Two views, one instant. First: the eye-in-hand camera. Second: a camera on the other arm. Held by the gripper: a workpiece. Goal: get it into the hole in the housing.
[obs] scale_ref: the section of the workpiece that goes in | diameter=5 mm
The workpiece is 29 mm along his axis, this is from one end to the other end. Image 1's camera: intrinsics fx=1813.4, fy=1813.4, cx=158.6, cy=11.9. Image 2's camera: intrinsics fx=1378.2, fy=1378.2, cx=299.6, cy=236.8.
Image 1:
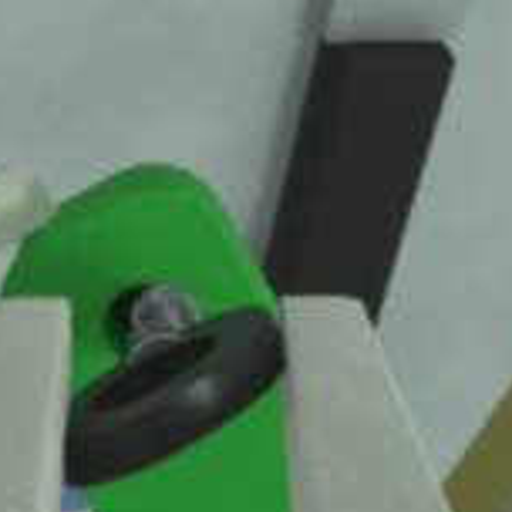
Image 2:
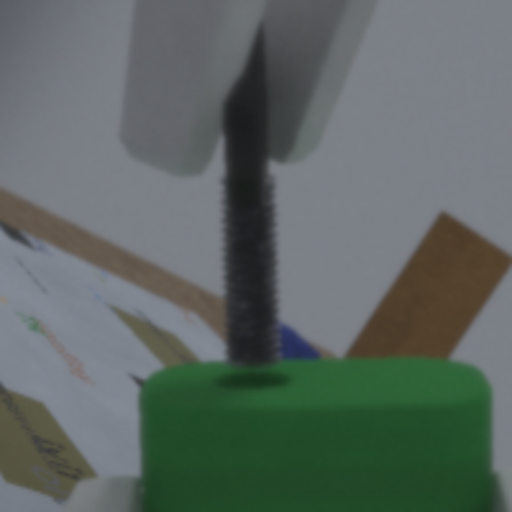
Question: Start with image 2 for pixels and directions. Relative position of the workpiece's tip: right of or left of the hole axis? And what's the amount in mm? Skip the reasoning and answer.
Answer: 0 mm

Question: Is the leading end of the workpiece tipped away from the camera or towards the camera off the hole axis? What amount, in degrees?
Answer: 0 degrees

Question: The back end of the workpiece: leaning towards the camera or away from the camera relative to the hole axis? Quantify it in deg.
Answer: 0 degrees

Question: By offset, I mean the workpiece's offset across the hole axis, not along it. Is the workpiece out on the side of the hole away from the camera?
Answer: Yes

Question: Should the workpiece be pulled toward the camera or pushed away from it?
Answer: pulled
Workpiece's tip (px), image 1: (166, 318)
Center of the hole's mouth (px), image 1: (145, 327)
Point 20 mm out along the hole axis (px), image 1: (140, 401)
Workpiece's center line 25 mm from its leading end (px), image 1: (164, 413)
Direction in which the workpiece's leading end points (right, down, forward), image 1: [0.01, -0.05, 1.00]
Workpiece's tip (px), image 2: (252, 363)
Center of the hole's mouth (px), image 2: (253, 380)
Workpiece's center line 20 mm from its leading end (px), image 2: (247, 126)
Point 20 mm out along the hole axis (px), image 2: (248, 140)
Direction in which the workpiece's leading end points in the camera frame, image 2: [0.02, 0.99, 0.11]
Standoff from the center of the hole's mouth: 1 mm
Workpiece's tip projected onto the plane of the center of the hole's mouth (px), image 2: (253, 375)
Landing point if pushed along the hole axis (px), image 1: (166, 314)

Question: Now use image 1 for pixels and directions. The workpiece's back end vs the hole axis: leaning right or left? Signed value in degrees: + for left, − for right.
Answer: 0
